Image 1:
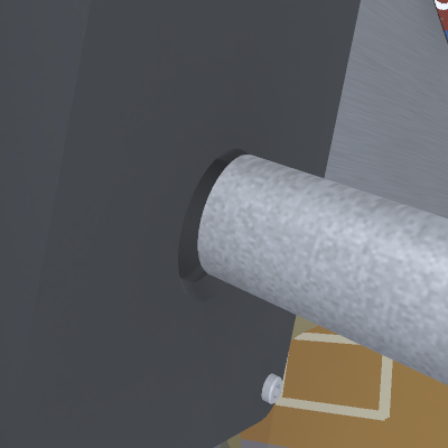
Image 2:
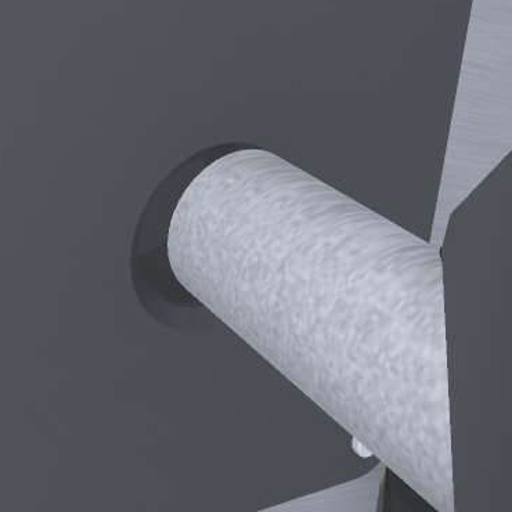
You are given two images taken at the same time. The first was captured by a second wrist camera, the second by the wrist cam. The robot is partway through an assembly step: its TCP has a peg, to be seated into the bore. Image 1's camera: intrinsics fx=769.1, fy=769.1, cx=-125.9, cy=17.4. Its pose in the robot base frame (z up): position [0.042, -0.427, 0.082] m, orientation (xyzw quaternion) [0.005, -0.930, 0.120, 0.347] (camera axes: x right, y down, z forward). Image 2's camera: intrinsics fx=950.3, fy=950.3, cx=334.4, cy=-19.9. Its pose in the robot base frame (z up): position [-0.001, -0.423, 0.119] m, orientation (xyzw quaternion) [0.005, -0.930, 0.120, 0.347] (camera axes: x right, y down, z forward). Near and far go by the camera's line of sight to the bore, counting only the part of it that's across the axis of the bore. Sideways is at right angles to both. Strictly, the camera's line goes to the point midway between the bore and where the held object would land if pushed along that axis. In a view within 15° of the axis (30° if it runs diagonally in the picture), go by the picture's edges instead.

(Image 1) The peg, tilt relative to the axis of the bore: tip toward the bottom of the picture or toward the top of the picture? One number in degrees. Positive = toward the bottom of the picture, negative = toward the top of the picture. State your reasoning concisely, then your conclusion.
Tip at (232, 215)
20 mm back along its center line: (407, 284)
If it were straight, that would be at (409, 277)
The difference has a component of 7.2 px toward the bottom of the picture
At about 9.08 px/mm, that's 7.2 / 9.08 = 0.8 mm
Its rear end leans asin(0.8 / 20) = 2° that way, so its tip points toward the top of the picture
So: -2
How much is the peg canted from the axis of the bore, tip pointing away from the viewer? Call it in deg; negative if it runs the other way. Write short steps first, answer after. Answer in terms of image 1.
Tip at (232, 215)
20 mm back along its center line: (407, 284)
If it were straight, that would be at (409, 277)
The difference has a component of 0.2 px toward the viewer
At about 2.47 px/mm, that's 0.2 / 2.47 = 0.1 mm
Its rear end leans asin(0.1 / 20) = 0° that way
So: 0
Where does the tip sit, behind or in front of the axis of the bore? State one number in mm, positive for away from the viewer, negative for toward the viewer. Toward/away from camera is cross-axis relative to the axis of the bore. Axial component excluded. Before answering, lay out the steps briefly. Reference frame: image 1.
Image 1: tip at (232, 215), bore at (220, 225)
Image 2: tip at (237, 224), bore at (218, 236)
Let g be the gap along the axis, d the offset away from image 1's camera, and s the offset downward in image 1
s ≈ -1.8 mm
In image 1 it looks 1.0 mm out along the axis: 0.92 g + 0.39 d = 1.0
In image 2 it looks 0.9 mm out along the axis: 0.64 g + 0.73 d + 0.23 s = 0.9
Solving: g = 0.5 mm, d = 1.3 mm
So: 1.3
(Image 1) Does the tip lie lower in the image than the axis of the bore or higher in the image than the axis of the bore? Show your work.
Tip at (232, 215), bore at (220, 225)
Gap along the axis ≈ 0.5 mm
Pushed straight in, it lands at (228, 213)
Its miss has a component of 13.7 px toward the top of the picture
Scale that way ≈ 7.71 px/mm
Offset = 13.7 / 7.71 = 1.8 mm
So: Higher
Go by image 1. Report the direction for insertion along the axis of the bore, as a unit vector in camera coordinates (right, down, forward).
[-0.63, -0.15, 0.76]
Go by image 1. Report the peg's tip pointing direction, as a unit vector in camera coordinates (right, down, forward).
[-0.61, -0.18, 0.77]
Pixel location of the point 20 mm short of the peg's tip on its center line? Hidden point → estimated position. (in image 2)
(356, 309)
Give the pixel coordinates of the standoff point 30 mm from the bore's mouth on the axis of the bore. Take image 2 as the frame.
(417, 368)
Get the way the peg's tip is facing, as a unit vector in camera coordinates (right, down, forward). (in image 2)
[-0.61, -0.18, 0.77]
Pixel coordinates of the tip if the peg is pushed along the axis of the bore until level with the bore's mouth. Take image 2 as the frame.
(234, 222)
